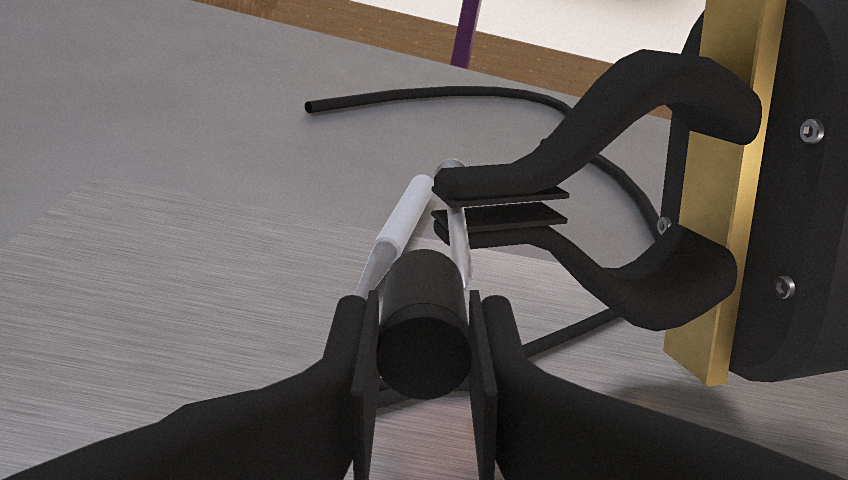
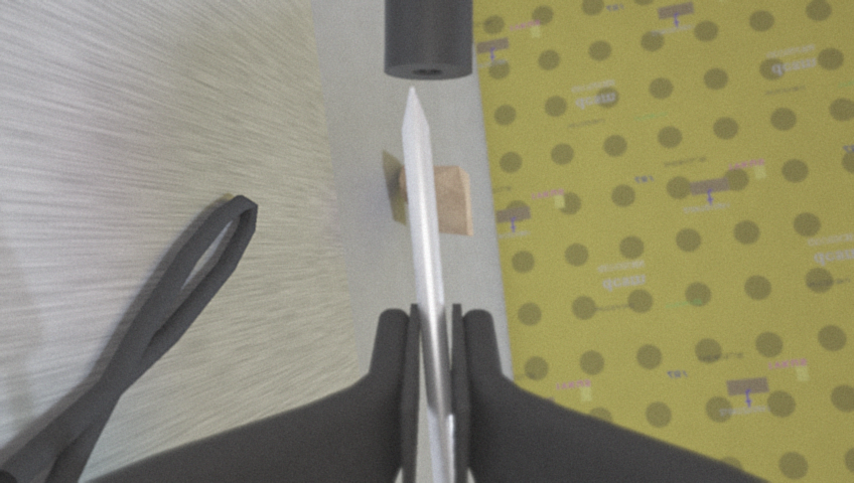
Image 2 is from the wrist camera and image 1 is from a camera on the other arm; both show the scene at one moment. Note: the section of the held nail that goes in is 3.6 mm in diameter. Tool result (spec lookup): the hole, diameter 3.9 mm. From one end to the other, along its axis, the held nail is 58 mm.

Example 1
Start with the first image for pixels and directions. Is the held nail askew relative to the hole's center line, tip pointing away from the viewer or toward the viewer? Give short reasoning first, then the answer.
Tip at x=464, y=288
30 mm back along its center line: x=456, y=218
If it were straight, that would be at x=456, y=231
The difference has a component of 13.1 px toward the viewer
At about 4.62 px/mm, that's 13.1 / 4.62 = 2.8 mm
Its tail end leans asin(2.8 / 30) = 5° that way, so its tip points away from the viewer
=> Away
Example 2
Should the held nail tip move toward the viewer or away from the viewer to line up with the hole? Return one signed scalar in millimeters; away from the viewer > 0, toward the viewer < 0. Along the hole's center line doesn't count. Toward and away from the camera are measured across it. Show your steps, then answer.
The first image: tip at x=464, y=288, hole at x=423, y=285
The second image: tip at x=412, y=87, hole at x=428, y=72
Let g be the gap along the axis, d the offset away from the first image's camera, and s the offset to the right in the first image
s ≈ 6.6 mm
In the first image it looks -0.6 mm out along the axis: 0.39 g - 0.92 d + 0.07 s = -0.6
In the second image it looks 1.9 mm out along the axis: 0.98 g - 0.01 d - 0.19 s = 1.9
Solving: g = 3.2 mm, d = 2.5 mm
=> -2.5
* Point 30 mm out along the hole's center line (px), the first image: x=423, y=227
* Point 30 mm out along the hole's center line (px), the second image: x=427, y=285
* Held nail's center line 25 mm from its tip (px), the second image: x=429, y=276
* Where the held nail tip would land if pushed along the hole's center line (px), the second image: x=412, y=62
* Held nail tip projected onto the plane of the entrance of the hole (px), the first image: x=465, y=296
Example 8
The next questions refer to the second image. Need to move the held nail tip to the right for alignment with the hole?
Yes
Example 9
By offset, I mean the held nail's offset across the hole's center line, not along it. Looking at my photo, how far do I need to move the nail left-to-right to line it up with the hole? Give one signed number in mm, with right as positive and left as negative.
+2.2 mm
